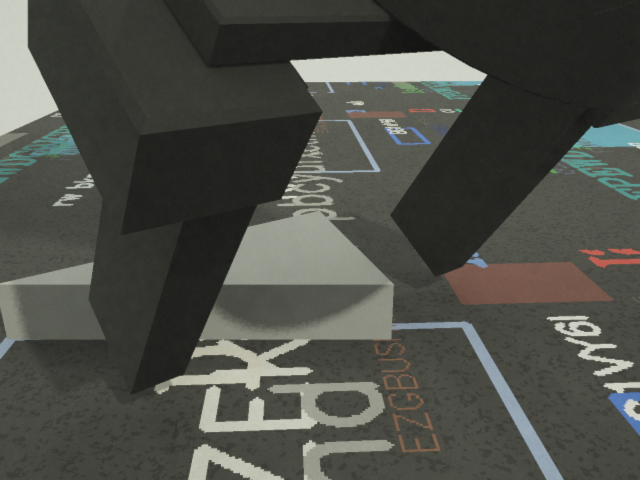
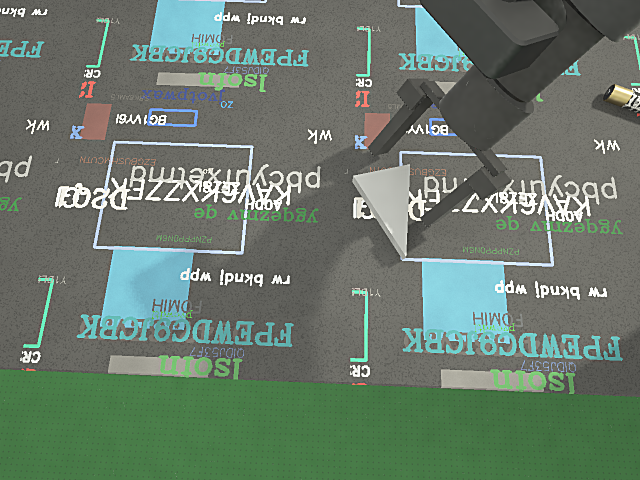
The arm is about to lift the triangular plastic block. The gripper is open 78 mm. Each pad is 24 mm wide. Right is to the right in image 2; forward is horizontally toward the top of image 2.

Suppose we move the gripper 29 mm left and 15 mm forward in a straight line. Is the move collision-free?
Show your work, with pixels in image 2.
Path of the gripper's tip: (402, 184) to (373, 171)
Height above the table: 12 mm to 12 mm
After 16 mm, a finger hits the triangular plastic block at (408, 210).
Answer: No.
